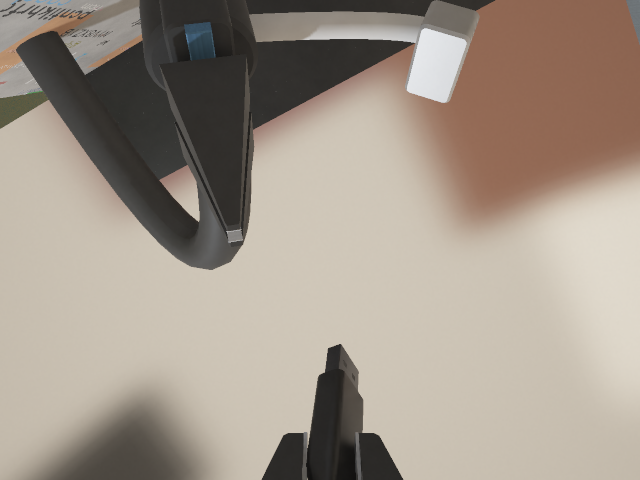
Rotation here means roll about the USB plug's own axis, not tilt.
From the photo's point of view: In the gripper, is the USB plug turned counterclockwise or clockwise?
counterclockwise
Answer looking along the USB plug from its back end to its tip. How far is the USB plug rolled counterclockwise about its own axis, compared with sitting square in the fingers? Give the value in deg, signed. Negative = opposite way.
29
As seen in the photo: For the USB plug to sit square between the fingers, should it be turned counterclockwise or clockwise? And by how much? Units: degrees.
29° clockwise
